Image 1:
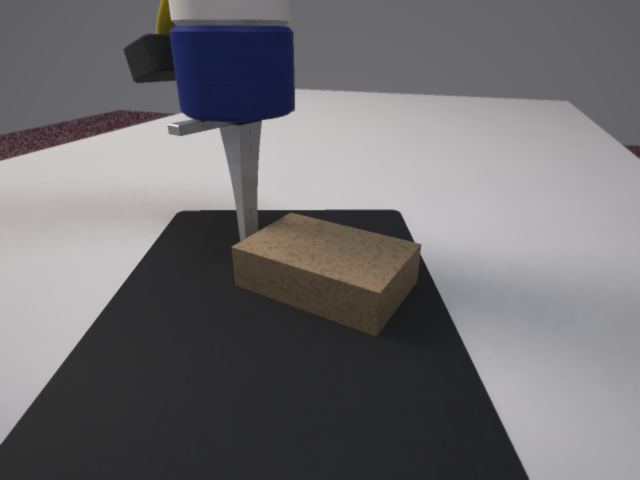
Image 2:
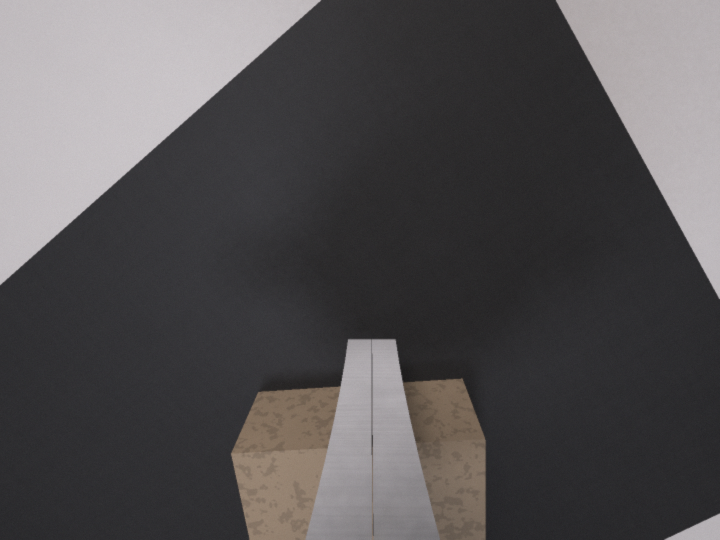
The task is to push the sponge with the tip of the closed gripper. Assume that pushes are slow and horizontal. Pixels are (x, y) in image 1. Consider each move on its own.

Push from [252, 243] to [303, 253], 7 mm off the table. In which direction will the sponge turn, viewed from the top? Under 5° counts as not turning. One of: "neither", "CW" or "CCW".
CW

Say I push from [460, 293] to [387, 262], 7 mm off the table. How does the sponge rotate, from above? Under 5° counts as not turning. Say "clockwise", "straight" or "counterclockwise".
counterclockwise

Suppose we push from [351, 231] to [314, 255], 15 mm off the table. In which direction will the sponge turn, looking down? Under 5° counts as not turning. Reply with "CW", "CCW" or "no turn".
CCW

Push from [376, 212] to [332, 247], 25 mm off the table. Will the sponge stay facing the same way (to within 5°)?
Yes

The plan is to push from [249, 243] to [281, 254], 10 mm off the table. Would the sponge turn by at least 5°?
No.

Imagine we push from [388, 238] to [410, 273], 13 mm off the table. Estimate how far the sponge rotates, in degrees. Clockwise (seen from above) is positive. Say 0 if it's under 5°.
16

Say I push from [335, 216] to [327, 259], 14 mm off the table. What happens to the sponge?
It slides along with almost no turn.

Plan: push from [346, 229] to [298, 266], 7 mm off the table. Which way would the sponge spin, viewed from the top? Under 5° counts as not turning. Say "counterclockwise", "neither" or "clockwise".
counterclockwise

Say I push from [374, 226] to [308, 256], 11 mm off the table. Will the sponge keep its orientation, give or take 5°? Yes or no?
No

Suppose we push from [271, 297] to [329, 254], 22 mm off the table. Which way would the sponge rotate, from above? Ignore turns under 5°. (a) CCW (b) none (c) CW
b

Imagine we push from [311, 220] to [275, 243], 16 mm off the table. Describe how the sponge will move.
It slides, and turns counterclockwise by about 25° (seen from above).

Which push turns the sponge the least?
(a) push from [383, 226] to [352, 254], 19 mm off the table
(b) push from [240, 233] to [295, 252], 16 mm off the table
(b)
